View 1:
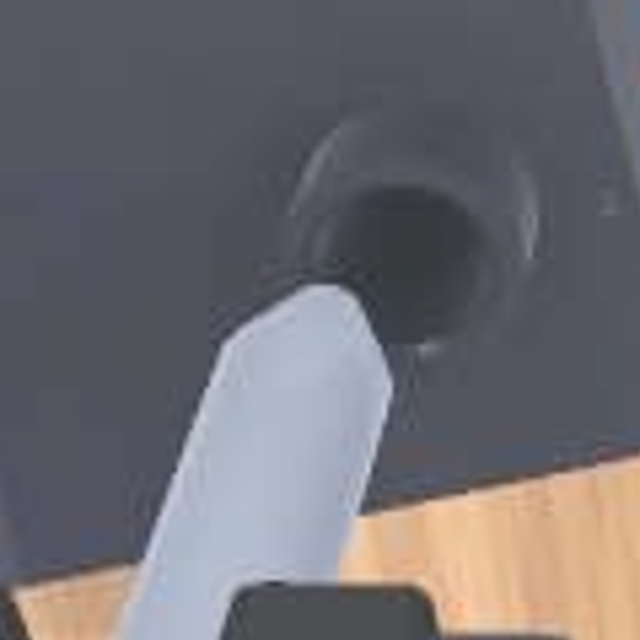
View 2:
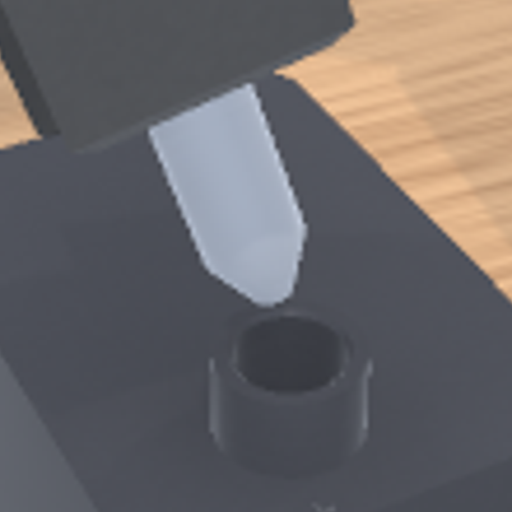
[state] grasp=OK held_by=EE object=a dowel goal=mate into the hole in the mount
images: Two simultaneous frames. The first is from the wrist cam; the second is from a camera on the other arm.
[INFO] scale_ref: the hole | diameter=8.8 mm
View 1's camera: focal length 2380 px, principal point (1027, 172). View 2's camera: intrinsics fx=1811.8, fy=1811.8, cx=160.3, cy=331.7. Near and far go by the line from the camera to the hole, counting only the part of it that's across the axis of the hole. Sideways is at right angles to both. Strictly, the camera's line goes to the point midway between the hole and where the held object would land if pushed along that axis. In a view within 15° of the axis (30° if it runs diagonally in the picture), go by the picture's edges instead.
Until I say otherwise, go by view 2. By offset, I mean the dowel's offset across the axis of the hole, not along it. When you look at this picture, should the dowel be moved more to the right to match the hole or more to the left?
right
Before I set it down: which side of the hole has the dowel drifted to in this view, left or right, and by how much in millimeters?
Left, 1 millimeter
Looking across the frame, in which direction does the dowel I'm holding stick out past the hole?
To the left.
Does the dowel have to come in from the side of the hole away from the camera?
Yes
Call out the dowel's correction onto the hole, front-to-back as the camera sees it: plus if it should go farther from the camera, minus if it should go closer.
-3 mm
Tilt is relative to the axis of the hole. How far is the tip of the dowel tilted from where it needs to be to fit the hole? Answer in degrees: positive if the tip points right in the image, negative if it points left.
+17°
